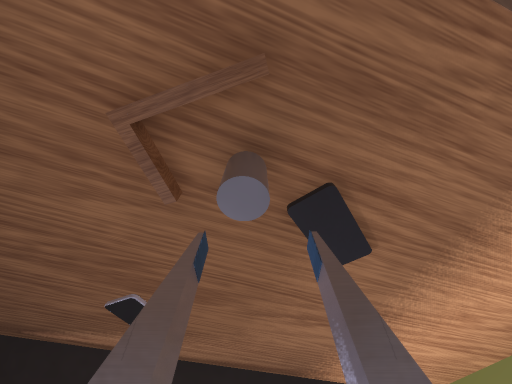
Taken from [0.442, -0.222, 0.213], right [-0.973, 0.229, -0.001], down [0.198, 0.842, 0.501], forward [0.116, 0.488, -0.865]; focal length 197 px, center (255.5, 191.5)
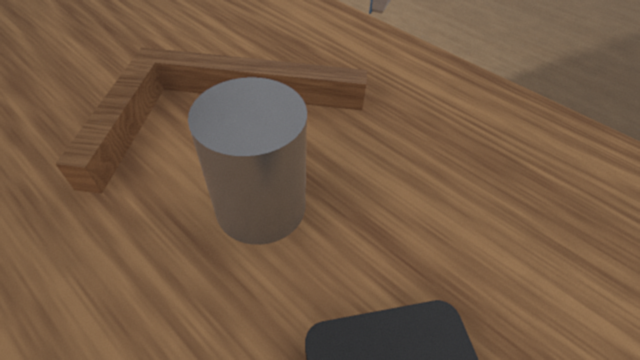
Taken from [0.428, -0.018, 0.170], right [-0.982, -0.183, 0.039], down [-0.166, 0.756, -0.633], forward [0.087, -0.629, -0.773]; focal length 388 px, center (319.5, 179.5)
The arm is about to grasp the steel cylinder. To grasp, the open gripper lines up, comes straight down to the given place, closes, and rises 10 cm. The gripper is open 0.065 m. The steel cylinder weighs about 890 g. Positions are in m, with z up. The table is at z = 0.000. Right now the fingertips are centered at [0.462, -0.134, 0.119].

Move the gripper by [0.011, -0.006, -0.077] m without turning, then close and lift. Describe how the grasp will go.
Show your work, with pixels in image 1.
Open fingertips: [211, 180] and [277, 180]
Their height above the table: 0.042 m
Way in: clear.
The fingers overlap it by 0.023 m from their tips.
Width at the pads: 0.047 m
Once gripped, the pads press on it head-on.
Weight: about 890 g
Center of mass: [245, 183], 0.008 m horizontally from the middle of where it's gripped
The pads can hold that.
Answer: It's held firmly, and lifts cleanly.

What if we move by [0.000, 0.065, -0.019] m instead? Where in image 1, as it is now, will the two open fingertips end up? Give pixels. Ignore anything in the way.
[237, 277] and [310, 277]

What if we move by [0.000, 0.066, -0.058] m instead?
[240, 246] and [301, 245]
